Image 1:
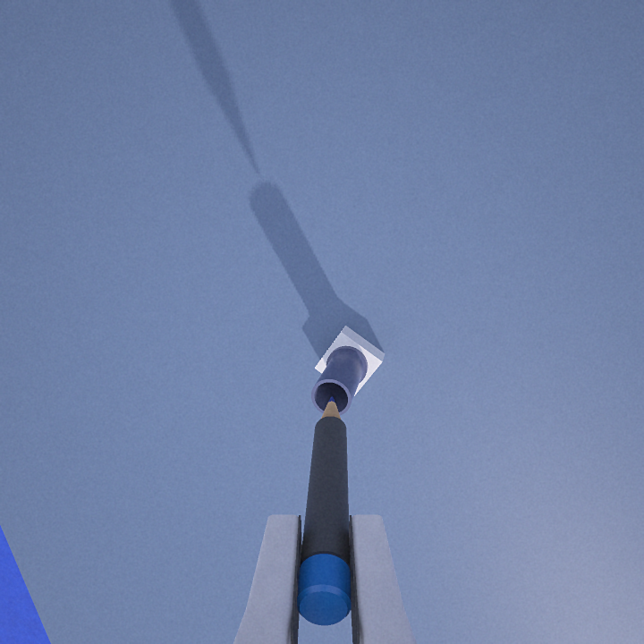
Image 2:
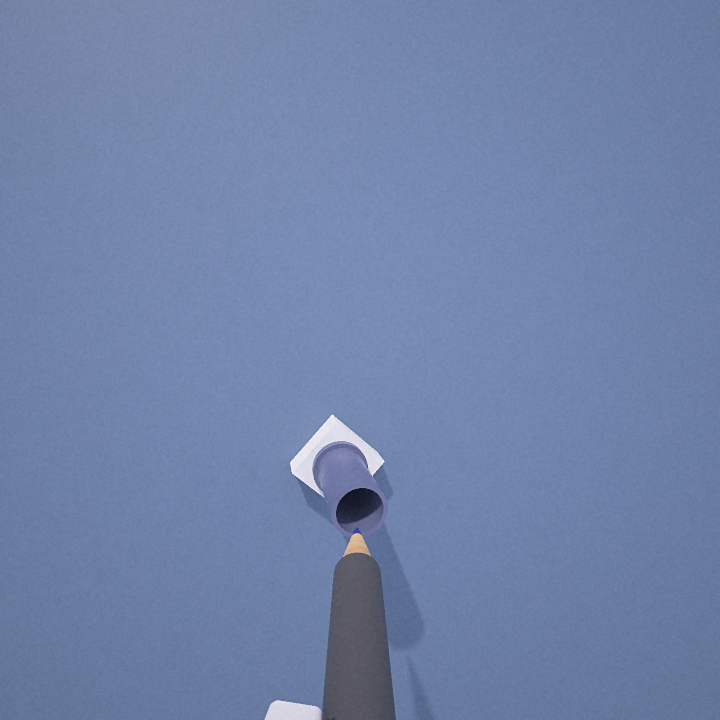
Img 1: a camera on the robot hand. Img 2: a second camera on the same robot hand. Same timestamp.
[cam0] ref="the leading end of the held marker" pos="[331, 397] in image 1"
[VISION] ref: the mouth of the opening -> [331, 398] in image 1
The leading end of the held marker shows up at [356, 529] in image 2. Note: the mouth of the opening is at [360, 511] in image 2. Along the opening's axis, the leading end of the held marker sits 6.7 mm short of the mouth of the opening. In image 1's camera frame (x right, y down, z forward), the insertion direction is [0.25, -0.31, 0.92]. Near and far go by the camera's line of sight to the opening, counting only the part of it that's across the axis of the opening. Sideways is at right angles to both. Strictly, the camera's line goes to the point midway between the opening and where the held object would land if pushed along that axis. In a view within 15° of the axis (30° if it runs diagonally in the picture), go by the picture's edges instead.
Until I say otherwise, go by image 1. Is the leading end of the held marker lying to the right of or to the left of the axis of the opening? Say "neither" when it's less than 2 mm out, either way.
neither
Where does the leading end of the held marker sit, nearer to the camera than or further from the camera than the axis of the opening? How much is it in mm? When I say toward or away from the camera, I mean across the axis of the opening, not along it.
nearer, 4 mm
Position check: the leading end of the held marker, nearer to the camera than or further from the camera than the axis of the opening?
nearer
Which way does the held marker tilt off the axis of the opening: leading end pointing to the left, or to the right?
left
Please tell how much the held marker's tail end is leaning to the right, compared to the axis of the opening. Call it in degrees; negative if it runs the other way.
12
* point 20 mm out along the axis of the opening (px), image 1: [321, 417]
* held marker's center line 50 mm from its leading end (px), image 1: [329, 461]
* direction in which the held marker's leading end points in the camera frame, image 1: [0.04, -0.33, 0.94]
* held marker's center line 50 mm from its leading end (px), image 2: [357, 623]
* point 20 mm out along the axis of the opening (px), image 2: [373, 538]
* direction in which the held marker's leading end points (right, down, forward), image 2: [-0.02, -0.11, 0.99]
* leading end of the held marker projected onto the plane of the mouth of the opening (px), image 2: [353, 520]
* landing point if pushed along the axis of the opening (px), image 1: [334, 392]
